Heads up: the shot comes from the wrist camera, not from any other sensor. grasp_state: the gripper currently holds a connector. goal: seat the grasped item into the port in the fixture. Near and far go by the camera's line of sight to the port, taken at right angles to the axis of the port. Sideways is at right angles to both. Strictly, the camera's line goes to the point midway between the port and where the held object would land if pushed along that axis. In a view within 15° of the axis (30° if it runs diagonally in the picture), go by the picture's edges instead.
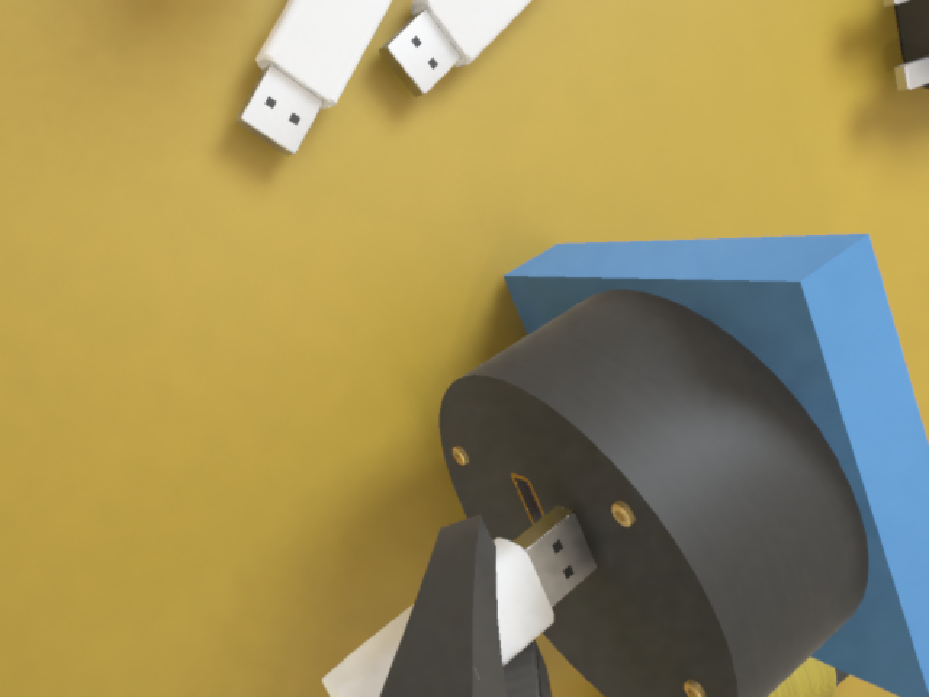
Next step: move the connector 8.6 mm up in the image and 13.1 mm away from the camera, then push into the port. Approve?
No. Tilt the connector's tail end 2 degrees up in the image and 3 degrees away from the camera, pivoting on its leading end. Twist it 2 degrees counterclockwise, as seen from its tail end. Then make that move, and slide it straight in.

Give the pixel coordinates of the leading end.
(578, 536)

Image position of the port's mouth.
(533, 507)

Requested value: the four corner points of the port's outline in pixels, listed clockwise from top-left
(513, 476), (528, 481), (552, 538), (537, 531)

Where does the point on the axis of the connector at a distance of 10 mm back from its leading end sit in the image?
(535, 571)

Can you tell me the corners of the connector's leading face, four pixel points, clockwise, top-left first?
(557, 504), (575, 510), (598, 567), (581, 560)

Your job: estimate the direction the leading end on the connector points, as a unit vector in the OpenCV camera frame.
[0.75, -0.49, 0.44]

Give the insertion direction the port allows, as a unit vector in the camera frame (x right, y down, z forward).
[0.78, -0.48, 0.40]

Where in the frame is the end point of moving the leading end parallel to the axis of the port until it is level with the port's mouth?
(585, 530)

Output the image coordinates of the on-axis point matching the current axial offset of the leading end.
(526, 512)
